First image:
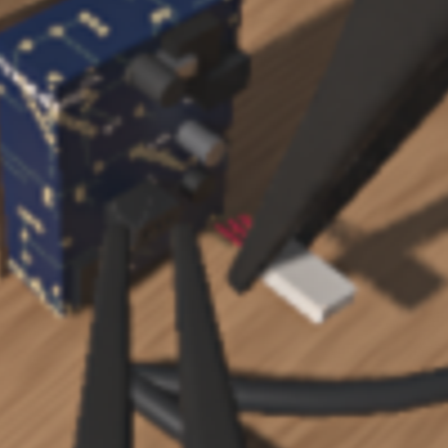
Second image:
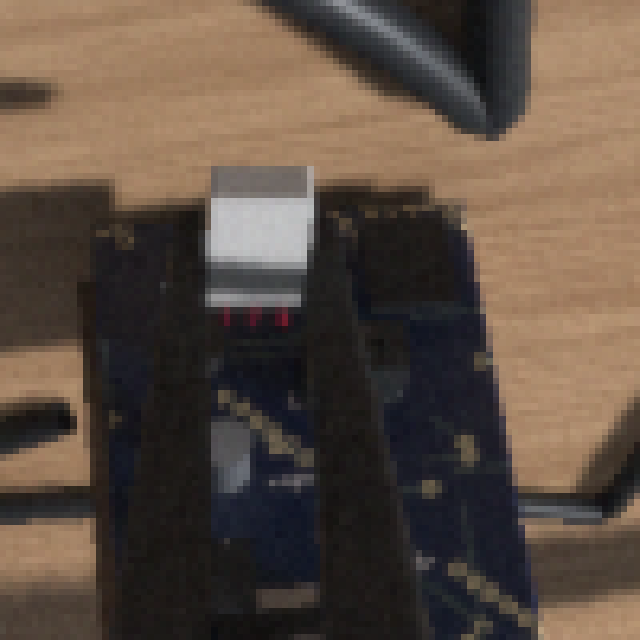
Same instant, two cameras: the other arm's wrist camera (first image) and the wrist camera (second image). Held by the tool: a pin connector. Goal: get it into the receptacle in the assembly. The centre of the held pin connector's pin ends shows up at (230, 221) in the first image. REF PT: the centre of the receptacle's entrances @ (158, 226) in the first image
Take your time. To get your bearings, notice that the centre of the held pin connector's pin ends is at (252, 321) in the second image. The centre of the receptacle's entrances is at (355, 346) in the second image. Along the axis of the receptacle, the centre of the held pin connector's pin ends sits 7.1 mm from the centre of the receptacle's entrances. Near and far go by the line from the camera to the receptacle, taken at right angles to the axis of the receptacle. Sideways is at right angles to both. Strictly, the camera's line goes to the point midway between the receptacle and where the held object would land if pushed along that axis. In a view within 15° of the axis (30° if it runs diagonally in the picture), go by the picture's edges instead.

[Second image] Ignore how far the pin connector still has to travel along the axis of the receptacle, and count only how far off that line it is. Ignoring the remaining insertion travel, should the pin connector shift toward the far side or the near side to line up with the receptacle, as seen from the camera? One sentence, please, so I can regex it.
It should shift toward the far side.

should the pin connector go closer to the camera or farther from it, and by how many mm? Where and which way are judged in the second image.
farther from the camera, 2.4 mm

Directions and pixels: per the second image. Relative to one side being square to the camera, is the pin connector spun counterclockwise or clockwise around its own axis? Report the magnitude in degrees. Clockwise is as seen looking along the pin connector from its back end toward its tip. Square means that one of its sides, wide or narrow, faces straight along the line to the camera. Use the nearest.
Can't tell exactly from this view: probably between 14° clockwise and 14° counterclockwise. I'd look again from closer, or from another side.

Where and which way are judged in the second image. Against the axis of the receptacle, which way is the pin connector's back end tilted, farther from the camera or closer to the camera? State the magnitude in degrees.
Closer, 1°

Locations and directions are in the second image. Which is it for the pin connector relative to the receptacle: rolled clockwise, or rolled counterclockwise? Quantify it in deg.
Unclear from this view: probably between 12° clockwise and 16° counterclockwise. A closer look or another angle would help.
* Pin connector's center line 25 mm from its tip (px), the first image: (333, 302)
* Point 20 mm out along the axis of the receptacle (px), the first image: (236, 292)
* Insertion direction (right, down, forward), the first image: [-0.64, -0.55, 0.54]
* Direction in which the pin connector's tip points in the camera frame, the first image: [-0.64, -0.54, 0.55]
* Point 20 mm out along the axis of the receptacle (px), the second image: (373, 247)
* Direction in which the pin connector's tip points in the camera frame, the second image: [0.00, 0.51, 0.86]
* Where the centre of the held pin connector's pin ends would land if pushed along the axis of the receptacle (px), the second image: (249, 354)
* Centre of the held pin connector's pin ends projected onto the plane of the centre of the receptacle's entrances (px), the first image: (202, 199)
